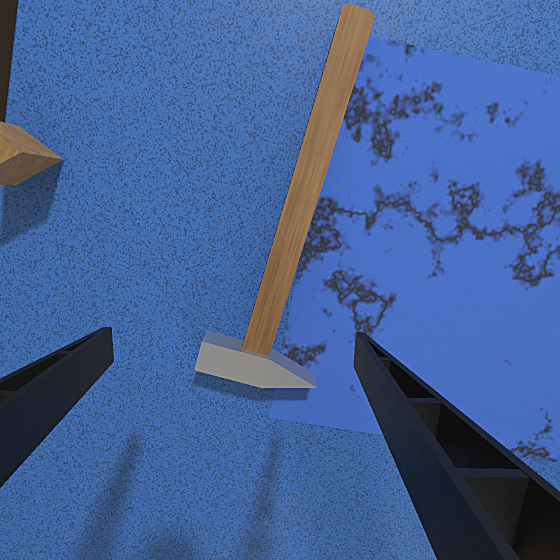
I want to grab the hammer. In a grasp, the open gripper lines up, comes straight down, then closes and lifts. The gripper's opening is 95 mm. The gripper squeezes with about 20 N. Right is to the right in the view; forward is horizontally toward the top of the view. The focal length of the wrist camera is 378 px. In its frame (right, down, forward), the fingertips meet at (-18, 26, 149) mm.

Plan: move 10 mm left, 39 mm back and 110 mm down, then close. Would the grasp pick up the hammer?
Yes.

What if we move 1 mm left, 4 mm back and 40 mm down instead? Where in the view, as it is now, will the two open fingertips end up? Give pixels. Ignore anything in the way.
(144, 321) and (334, 325)

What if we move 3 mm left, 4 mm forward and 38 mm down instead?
(139, 307) and (333, 311)
